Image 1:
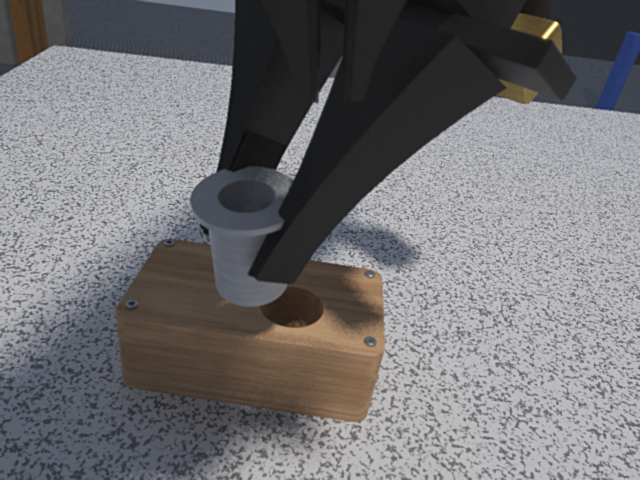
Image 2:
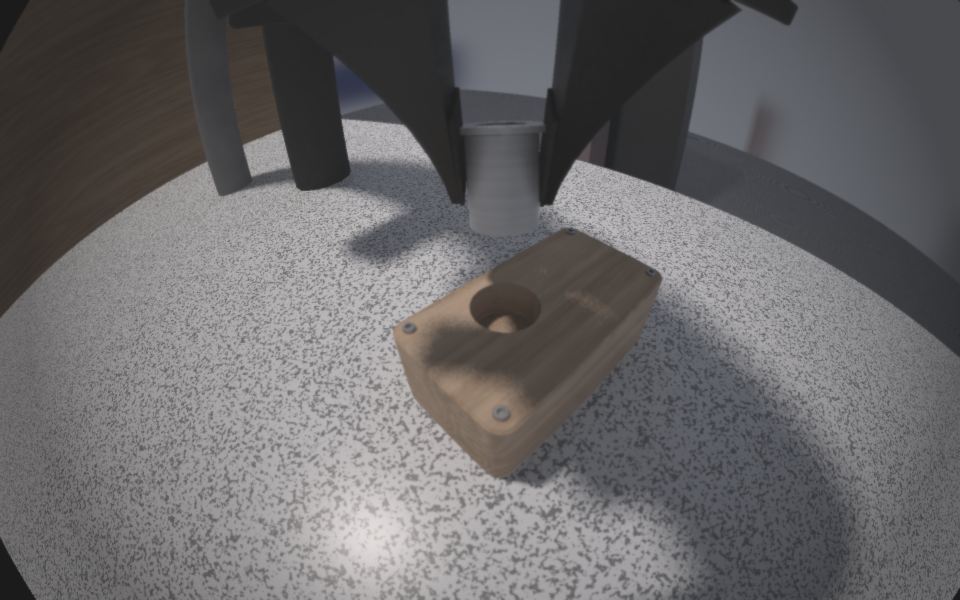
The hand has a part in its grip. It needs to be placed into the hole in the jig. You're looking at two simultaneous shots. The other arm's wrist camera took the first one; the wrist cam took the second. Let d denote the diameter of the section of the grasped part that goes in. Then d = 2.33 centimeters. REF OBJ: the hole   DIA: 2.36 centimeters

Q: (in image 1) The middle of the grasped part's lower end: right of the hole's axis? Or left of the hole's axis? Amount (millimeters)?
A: left, 14.5 mm

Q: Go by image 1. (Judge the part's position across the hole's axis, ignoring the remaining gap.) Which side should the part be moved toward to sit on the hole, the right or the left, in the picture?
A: right

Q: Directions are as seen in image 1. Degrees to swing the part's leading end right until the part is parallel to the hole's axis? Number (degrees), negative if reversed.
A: -5

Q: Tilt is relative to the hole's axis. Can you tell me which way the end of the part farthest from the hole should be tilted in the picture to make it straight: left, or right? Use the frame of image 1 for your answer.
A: Right

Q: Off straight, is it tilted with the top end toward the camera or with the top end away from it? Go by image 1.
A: Top toward

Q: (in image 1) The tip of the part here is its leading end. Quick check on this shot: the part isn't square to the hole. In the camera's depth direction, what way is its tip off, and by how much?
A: Away from the camera, 8°

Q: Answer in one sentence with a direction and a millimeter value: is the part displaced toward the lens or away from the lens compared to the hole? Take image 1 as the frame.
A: It is displaced 12.8 mm toward the lens.

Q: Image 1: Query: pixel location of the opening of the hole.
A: x=291, y=306

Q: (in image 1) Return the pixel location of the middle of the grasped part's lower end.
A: x=252, y=280

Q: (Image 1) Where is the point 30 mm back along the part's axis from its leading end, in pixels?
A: x=247, y=205

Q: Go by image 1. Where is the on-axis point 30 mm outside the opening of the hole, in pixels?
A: x=300, y=237

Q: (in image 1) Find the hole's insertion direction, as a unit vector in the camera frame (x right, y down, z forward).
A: [-0.13, 0.84, 0.53]

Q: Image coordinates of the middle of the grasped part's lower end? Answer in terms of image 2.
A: x=504, y=223

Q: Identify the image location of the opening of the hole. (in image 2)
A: x=505, y=305

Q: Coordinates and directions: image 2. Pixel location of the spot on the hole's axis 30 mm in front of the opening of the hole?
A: x=507, y=225

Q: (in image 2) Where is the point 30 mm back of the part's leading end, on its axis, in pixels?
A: x=501, y=134

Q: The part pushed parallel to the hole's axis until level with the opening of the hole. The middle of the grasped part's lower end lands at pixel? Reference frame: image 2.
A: x=503, y=270

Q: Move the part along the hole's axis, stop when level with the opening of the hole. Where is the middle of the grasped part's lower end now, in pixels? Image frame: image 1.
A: x=248, y=325
